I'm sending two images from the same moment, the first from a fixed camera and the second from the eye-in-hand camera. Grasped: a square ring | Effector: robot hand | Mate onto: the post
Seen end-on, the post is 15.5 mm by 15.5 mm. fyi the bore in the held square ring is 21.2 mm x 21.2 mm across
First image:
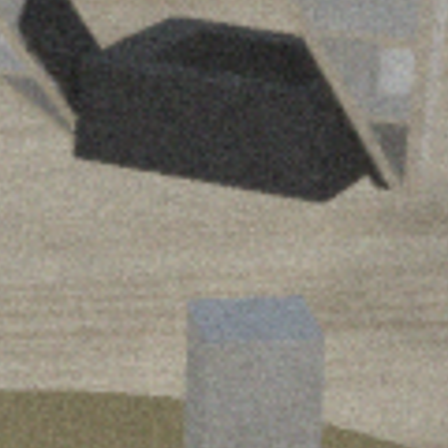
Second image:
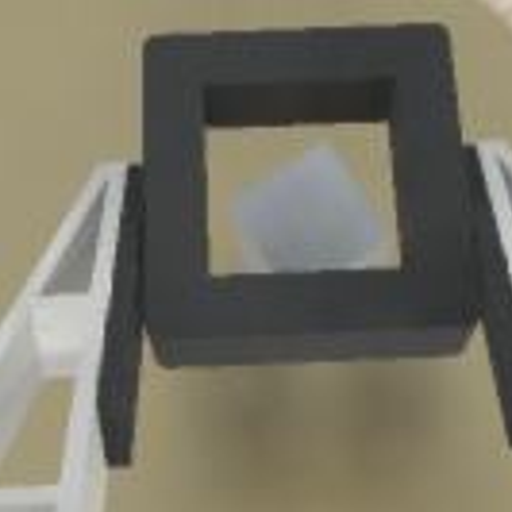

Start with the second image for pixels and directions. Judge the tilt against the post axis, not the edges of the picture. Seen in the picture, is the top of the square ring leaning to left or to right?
right
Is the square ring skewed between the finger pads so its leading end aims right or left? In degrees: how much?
3° left
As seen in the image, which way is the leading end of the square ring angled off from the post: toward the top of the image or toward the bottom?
bottom
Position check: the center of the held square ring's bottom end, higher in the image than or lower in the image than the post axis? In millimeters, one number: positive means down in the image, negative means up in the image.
5
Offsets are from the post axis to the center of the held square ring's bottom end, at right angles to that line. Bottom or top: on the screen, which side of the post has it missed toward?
bottom
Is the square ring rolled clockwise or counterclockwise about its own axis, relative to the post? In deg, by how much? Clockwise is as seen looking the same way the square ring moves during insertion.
30° clockwise
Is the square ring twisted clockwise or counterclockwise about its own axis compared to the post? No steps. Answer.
clockwise
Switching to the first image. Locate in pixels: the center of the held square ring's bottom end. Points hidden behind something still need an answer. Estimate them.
[241, 153]
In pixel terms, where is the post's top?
[255, 318]
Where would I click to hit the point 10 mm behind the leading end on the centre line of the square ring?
[249, 78]
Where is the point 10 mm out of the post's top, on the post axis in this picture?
[257, 247]
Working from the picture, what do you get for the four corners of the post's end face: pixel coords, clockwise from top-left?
[187, 300], [302, 295], [325, 338], [206, 343]
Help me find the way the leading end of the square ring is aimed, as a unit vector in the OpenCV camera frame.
[-0.06, 0.95, 0.31]
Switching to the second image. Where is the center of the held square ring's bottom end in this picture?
[301, 212]
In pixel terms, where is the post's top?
[309, 219]
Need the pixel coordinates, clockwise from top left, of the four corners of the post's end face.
[227, 203], [325, 140], [392, 236], [292, 302]
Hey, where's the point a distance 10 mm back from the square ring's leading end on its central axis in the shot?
[304, 181]
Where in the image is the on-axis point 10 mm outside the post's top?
[308, 201]
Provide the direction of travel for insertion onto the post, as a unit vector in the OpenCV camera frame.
[0.05, 0.37, 0.93]
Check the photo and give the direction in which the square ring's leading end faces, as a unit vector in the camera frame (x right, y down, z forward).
[0.01, 0.46, 0.89]
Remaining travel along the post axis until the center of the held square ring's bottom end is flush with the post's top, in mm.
24 mm
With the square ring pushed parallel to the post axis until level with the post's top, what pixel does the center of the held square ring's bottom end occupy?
[304, 256]
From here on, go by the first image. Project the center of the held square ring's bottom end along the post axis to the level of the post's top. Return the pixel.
[236, 329]
